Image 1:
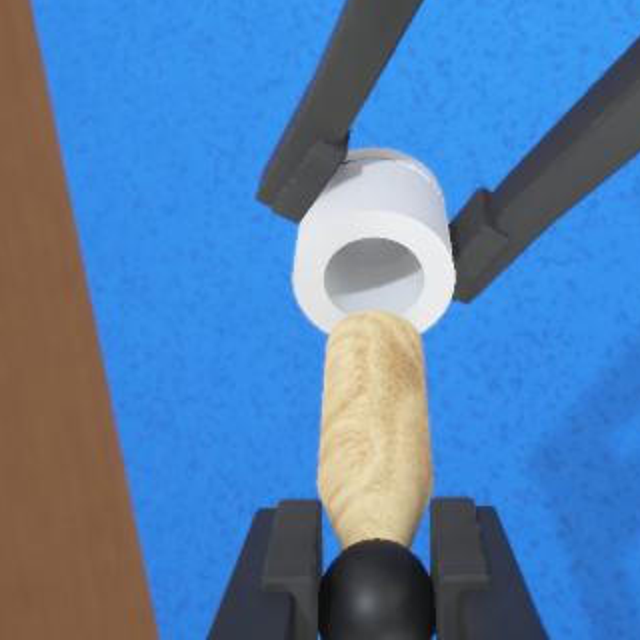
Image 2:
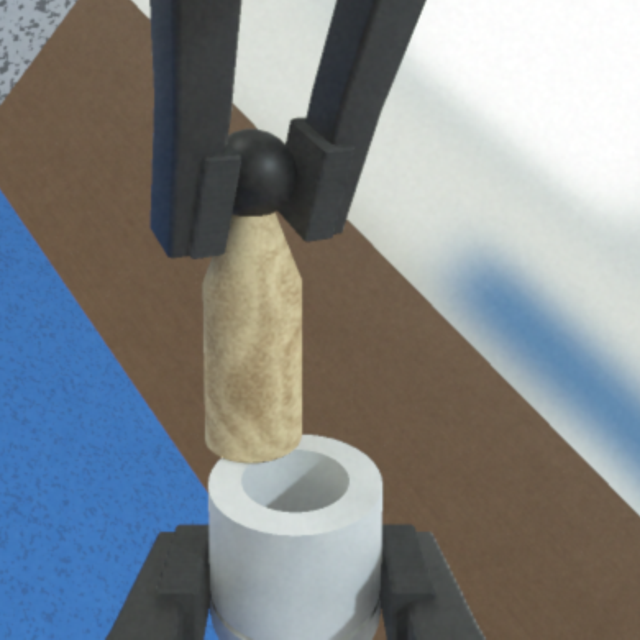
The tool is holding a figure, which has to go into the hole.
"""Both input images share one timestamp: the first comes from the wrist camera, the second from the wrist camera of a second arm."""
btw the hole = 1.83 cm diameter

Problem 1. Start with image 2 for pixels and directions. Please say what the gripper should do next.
Move the figure 7.3 mm right and 13.1 mm towards the camera. Then push it straight in.
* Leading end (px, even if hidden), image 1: [374, 347]
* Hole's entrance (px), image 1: [374, 280]
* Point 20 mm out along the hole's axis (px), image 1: [374, 358]
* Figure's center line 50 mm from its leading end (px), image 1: [376, 609]
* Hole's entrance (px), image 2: [295, 478]
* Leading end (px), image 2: [253, 438]
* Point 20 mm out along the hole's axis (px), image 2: [295, 365]
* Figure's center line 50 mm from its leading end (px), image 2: [251, 173]
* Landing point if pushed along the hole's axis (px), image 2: [253, 438]
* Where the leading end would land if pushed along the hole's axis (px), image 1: [374, 347]
